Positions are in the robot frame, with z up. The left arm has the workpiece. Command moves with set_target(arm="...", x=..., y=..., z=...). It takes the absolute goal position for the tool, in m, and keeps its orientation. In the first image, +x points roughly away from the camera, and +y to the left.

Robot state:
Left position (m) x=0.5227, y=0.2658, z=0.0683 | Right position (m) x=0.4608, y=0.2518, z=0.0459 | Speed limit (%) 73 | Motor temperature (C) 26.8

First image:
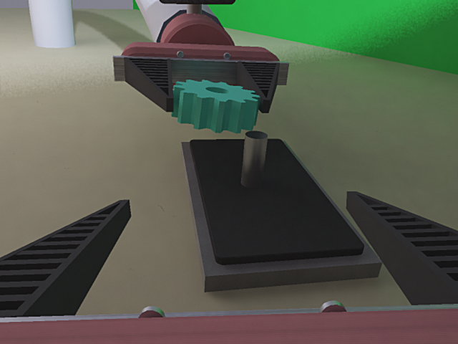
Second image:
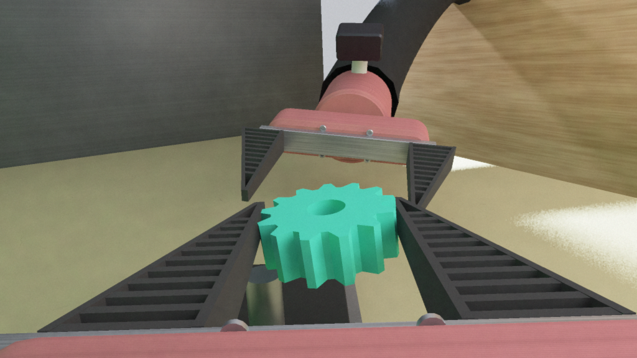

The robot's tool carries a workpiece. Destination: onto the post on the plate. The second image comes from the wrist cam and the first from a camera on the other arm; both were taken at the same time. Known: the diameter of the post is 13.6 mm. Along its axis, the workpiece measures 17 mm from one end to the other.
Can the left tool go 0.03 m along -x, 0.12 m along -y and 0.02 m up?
set_target(arm="left", x=0.4927, y=0.1458, z=0.0883)
